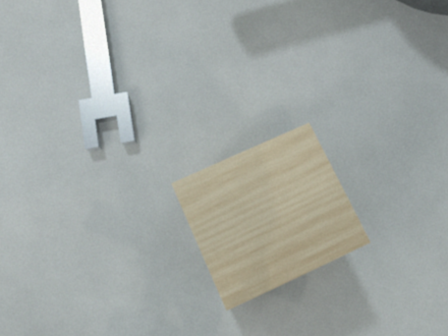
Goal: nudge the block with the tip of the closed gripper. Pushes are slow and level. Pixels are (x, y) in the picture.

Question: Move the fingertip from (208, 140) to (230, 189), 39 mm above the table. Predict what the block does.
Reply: It slides, and turns counterclockwise by about 15° (seen from above).
